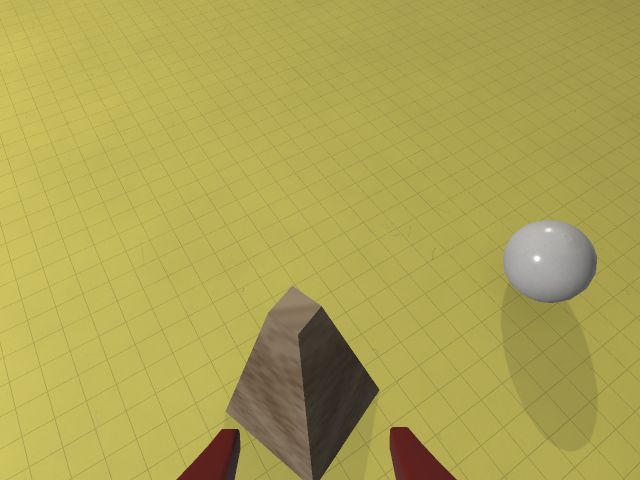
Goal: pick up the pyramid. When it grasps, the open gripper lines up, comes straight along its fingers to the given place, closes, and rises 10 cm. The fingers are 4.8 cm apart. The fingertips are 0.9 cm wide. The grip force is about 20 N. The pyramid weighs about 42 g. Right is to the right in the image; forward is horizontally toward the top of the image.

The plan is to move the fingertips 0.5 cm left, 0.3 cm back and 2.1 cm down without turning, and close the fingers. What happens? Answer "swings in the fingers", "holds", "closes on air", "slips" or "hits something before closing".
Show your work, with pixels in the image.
Open fingertips: (234, 458) and (368, 456)
Their height above the table: 0.8 cm
Way in: clear.
The fingers overlap it by 0.9 cm from their tips.
They meet a corner or a slope.
That's too steep for friction to hold.
Answer: slips

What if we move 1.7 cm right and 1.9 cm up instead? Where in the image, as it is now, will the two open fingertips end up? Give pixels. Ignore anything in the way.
(292, 427) and (460, 425)

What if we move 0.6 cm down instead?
(242, 441) and (387, 440)

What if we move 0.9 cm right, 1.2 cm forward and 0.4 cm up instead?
(270, 396) and (416, 395)

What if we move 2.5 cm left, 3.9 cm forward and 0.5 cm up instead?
(180, 320) and (313, 319)
